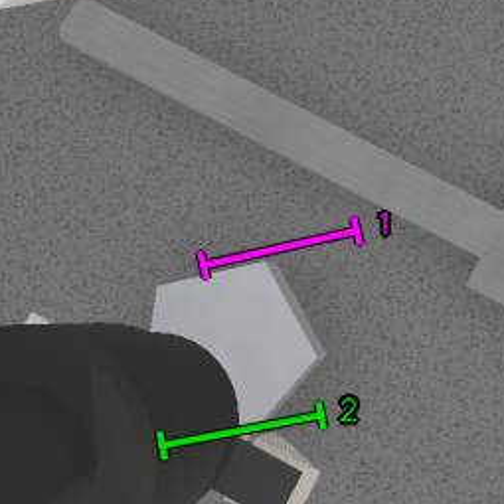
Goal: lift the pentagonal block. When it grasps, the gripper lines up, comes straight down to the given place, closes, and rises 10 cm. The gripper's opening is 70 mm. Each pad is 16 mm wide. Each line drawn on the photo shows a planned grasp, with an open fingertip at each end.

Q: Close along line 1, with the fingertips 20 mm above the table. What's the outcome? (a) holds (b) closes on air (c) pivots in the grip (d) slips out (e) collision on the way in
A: e
